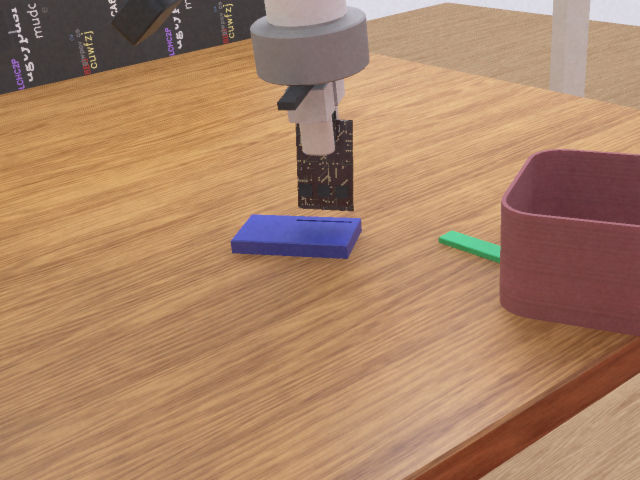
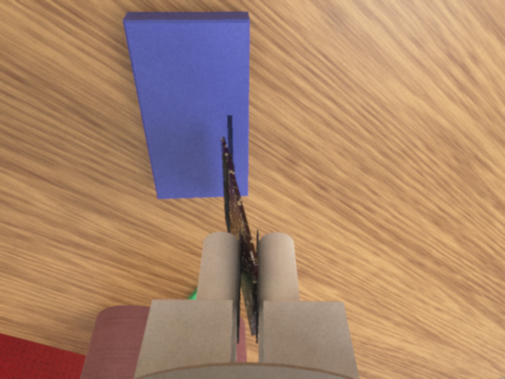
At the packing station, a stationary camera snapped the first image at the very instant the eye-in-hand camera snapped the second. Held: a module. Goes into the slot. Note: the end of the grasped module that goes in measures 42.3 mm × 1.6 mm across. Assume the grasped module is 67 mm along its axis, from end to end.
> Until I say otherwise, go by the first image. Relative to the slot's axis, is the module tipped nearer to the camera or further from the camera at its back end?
Further

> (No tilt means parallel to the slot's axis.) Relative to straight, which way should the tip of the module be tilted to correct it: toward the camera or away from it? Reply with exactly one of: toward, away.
away

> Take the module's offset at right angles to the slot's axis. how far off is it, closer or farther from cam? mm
closer, 4.1 mm

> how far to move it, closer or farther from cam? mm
farther, 4.1 mm

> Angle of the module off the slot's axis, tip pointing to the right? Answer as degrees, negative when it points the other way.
-4

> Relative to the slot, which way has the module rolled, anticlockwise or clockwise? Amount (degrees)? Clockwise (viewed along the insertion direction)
0 degrees
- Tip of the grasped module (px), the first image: (325, 209)
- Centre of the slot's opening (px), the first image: (323, 221)
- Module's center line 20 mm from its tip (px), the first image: (325, 183)
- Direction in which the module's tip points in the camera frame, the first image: [0.02, 0.95, 0.33]
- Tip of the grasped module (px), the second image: (224, 175)
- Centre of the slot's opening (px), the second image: (230, 155)
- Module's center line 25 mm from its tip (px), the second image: (233, 213)
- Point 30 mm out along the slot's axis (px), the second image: (232, 197)
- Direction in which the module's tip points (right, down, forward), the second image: [-0.20, -0.65, 0.73]
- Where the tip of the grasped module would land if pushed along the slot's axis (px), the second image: (224, 161)
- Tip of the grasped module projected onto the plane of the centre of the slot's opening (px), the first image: (327, 223)

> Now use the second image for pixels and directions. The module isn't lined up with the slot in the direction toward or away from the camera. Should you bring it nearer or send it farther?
Nearer

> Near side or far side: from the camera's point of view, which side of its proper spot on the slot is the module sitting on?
Far side
